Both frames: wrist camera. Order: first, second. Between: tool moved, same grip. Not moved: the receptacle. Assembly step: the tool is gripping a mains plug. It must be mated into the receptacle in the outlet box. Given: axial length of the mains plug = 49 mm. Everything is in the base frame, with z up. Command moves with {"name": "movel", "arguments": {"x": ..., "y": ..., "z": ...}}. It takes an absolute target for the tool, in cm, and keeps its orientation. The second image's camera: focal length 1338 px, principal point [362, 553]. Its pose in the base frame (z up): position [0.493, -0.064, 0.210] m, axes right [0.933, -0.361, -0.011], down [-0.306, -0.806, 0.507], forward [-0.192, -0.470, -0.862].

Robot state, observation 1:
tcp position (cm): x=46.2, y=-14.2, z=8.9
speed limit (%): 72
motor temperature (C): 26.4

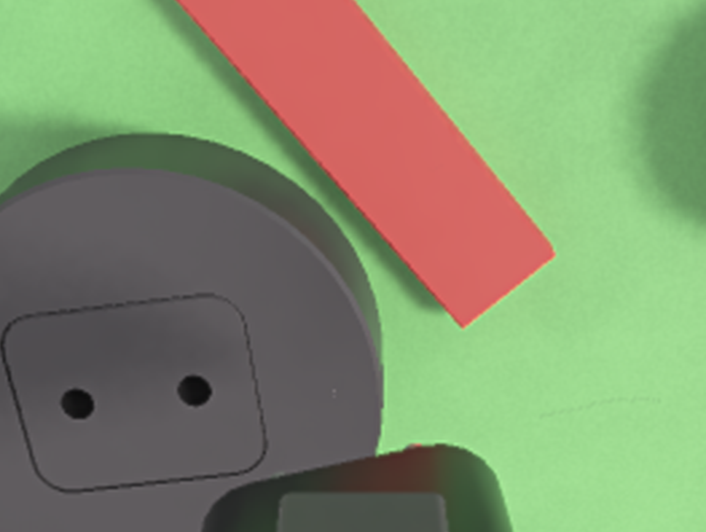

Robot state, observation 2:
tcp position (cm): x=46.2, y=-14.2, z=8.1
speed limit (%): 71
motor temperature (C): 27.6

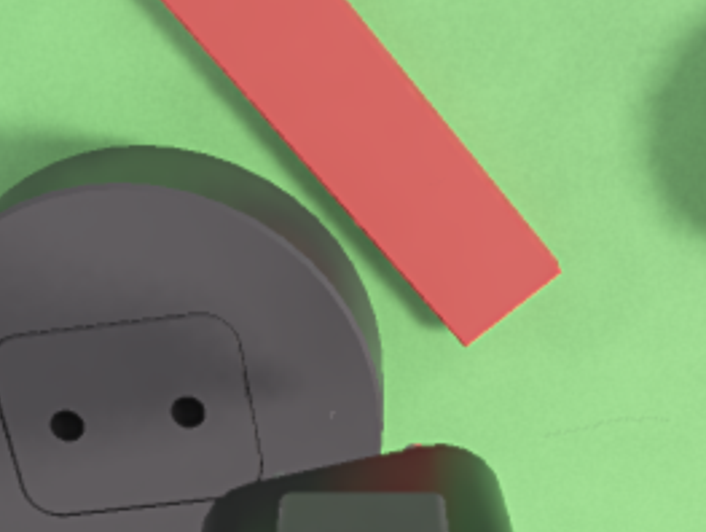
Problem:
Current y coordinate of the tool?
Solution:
-14.2
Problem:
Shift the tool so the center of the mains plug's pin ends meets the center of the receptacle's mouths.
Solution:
{"name": "movel", "arguments": {"x": 42.9, "y": -13.1, "z": 6.1}}
